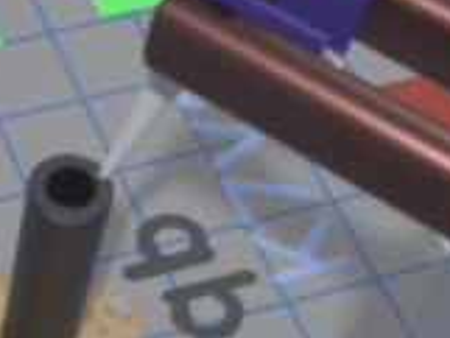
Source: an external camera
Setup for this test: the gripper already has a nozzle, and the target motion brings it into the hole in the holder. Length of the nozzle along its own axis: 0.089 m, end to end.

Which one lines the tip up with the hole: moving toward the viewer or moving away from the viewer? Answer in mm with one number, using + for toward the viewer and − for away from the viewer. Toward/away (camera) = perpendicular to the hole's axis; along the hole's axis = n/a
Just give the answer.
-2.3

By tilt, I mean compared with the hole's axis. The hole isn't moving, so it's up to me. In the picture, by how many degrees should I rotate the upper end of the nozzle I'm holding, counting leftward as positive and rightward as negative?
13°
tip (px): (103, 174)
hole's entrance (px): (71, 187)
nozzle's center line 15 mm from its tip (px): (136, 124)
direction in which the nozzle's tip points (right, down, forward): [-0.25, 0.51, 0.82]

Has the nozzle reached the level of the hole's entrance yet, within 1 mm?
no
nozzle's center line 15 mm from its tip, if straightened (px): (116, 121)
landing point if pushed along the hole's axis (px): (96, 203)
